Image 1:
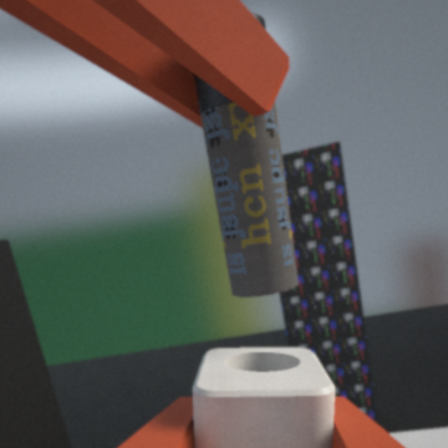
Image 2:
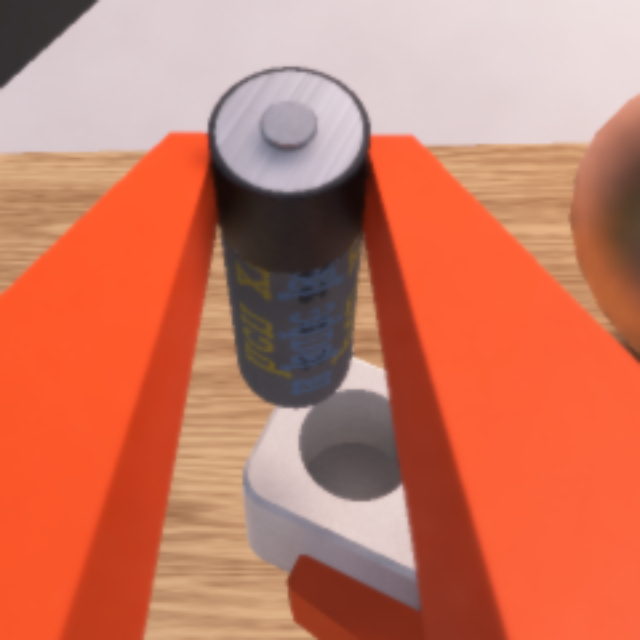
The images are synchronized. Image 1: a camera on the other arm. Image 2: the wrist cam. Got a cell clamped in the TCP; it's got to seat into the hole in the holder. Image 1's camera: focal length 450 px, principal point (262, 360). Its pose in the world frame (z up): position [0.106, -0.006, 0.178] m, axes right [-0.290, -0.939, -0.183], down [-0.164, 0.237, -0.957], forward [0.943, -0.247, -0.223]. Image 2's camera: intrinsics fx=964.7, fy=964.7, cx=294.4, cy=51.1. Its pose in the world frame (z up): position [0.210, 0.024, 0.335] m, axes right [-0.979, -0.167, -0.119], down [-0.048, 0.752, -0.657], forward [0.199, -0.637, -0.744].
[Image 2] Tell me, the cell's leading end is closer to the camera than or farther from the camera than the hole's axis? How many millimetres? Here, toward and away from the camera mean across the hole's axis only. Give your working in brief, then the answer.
Image 2: leading end at (294, 352), hole at (357, 442)
Image 1: leading end at (265, 289), hole at (262, 361)
Let g be the gap along the axis, d the offset away from image 2's camera, and s the offset to the right in image 2
s ≈ -12.3 mm
In image 2 it looks 14.1 mm out along the axis: 0.47 g + 0.88 d + 0.06 s = 14.1
In image 1 it looks 22.4 mm out along the axis: 0.97 g + 0.11 d - 0.24 s = 22.4
Solving: g = 19.3 mm, d = 6.5 mm
Answer: 6.5 mm farther

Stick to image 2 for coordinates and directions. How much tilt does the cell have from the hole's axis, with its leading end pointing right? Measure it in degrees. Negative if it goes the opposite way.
0

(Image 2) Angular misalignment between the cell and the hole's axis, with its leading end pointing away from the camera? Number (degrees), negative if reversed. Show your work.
Leading end at (294, 352)
50 mm back along its center line: (290, 209)
If it were straight, that would be at (292, 163)
The difference has a component of 43.4 px closer to the camera
At about 5.11 px/mm, that's 43.4 / 5.11 = 8.5 mm
Its tail end leans asin(8.5 / 50) = 10° that way, so its leading end points farther from the camera
Answer: 10

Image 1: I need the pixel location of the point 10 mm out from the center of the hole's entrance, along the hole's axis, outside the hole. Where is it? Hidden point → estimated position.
(262, 327)

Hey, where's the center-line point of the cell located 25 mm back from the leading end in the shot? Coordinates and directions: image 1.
(252, 206)

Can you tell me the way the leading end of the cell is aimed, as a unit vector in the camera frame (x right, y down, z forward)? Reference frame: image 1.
[0.15, 0.93, 0.33]

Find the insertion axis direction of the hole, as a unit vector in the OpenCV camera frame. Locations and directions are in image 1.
[0.00, 0.97, 0.26]

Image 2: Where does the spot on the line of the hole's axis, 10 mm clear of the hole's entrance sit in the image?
(359, 415)

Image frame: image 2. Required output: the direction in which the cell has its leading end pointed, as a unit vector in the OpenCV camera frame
[0.01, 0.65, 0.76]

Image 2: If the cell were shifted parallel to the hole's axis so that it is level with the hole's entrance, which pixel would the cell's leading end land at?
(294, 408)

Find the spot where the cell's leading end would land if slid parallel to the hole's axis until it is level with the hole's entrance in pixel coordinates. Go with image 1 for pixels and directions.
(264, 349)

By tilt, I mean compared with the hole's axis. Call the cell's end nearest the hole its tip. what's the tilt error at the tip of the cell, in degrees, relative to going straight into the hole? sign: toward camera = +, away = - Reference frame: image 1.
-4°

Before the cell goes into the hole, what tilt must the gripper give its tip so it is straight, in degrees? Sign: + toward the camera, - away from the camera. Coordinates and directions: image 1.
+4°
